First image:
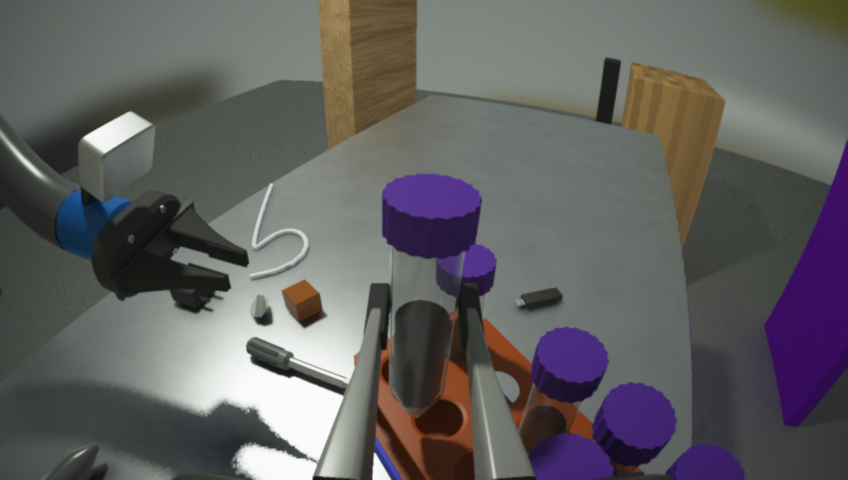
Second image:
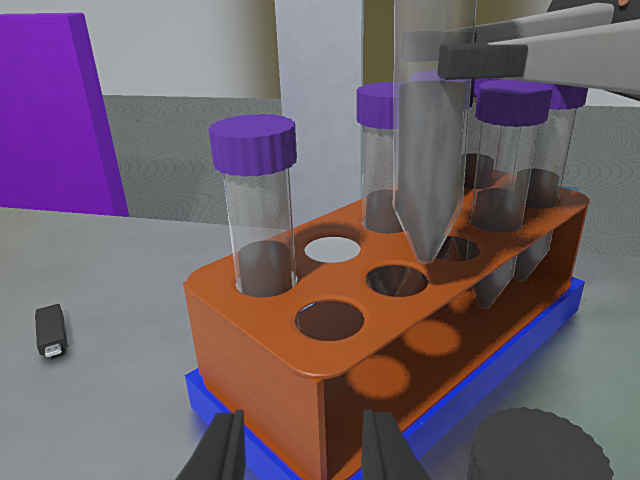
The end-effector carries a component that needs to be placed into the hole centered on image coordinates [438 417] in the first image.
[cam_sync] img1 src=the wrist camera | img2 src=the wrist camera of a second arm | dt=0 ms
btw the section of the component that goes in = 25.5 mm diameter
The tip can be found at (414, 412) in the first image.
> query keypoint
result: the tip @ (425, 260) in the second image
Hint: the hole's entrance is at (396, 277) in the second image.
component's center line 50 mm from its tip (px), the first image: (420, 346)
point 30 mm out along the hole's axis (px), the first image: (441, 384)
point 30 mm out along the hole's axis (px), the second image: (399, 213)
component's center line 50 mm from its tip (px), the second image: (429, 133)
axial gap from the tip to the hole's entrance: 15 mm
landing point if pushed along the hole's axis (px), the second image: (422, 291)
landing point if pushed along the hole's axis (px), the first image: (414, 427)
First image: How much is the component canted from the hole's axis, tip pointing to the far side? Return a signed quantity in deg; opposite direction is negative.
-1
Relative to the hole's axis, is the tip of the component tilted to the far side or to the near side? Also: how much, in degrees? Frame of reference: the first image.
near side, 1°
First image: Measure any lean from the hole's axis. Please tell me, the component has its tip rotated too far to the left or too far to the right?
Too far to the left.
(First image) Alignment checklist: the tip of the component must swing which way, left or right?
right
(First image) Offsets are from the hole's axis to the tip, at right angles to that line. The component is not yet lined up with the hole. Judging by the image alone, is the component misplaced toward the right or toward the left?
Toward the left
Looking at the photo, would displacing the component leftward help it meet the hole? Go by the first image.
No
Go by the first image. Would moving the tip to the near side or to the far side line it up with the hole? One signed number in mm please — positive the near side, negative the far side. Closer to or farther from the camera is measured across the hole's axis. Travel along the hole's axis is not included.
-7
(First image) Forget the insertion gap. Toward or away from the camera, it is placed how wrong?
Too much toward the camera
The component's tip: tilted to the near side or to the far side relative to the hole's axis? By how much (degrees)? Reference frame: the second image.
near side, 3°
